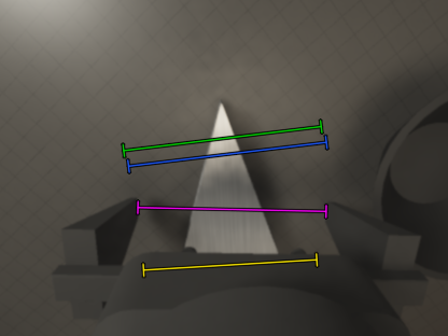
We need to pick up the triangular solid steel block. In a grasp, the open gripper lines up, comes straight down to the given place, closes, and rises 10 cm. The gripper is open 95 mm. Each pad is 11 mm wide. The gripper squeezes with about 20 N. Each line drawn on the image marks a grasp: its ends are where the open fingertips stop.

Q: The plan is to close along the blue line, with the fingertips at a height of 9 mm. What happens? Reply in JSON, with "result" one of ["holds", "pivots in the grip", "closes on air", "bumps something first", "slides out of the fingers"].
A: {"result": "holds"}
